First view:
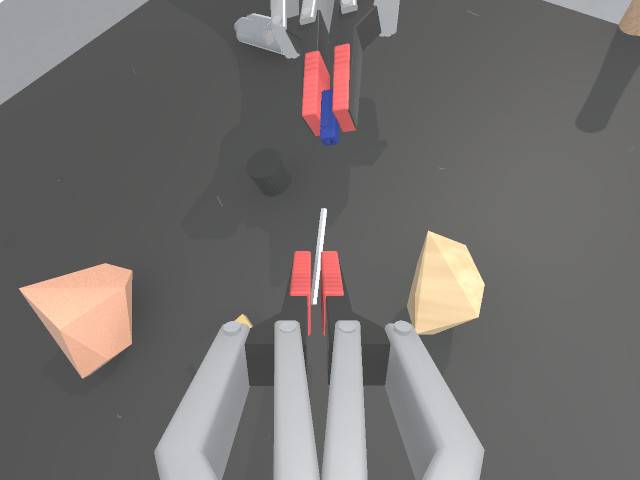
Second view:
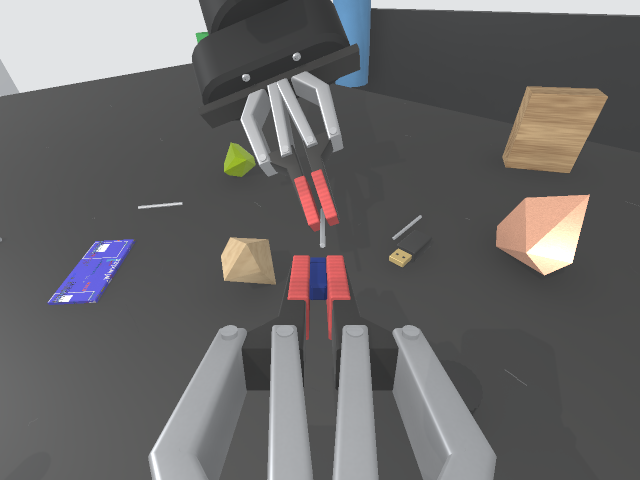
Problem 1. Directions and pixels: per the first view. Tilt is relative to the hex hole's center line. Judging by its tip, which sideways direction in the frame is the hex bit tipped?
Right

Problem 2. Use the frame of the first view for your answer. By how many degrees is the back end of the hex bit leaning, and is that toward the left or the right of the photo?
4°, toward the left.

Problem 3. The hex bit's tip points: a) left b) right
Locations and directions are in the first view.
b

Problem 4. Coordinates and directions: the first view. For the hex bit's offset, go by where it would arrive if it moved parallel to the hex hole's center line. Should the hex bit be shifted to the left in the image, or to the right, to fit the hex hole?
It should be shifted to the right.

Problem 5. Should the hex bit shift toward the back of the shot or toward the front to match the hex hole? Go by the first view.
Toward the front

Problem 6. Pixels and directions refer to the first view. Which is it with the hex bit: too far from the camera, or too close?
Too far from the camera, 5 mm.

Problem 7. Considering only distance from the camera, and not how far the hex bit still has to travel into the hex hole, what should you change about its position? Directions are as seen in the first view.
Move it closer to the camera

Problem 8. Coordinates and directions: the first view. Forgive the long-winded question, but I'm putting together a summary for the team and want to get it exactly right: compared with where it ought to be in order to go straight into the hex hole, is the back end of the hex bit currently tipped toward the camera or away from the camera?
Toward
